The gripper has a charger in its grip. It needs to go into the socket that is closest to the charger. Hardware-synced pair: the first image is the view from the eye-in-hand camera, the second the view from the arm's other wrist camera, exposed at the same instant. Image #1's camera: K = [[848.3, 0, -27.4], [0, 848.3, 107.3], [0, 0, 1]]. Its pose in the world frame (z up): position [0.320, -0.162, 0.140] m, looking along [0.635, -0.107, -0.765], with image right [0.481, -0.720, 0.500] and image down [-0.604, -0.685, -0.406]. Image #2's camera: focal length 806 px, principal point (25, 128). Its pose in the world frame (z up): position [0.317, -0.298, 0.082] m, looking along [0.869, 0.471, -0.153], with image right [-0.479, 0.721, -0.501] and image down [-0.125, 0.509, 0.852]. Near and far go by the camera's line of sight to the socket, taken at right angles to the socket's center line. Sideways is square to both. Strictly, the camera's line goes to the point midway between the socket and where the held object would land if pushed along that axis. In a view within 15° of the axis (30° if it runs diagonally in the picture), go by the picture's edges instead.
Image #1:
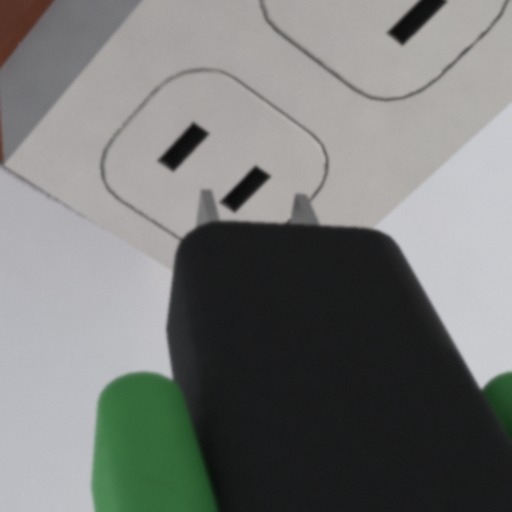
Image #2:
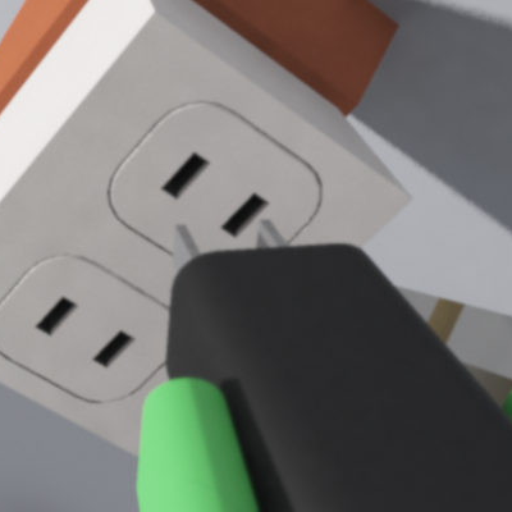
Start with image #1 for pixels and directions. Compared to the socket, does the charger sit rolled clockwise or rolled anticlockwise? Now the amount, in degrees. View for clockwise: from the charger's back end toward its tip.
Anticlockwise, 36 deg
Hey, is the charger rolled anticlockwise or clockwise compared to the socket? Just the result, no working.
Anticlockwise
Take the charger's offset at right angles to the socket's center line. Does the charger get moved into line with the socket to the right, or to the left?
left
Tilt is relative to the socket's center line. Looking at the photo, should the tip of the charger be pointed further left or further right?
It should be pointed further left.
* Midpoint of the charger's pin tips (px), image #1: (249, 208)
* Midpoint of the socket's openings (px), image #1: (214, 168)
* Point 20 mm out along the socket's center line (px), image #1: (253, 245)
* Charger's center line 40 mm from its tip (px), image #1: (325, 438)
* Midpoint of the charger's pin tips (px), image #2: (219, 238)
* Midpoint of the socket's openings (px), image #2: (215, 196)
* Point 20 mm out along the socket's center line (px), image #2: (245, 269)
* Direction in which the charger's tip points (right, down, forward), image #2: [-0.10, -0.41, 0.91]
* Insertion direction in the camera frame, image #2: [0.00, -0.44, 0.90]
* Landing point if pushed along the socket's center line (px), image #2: (203, 197)
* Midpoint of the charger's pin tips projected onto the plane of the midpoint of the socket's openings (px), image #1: (226, 166)
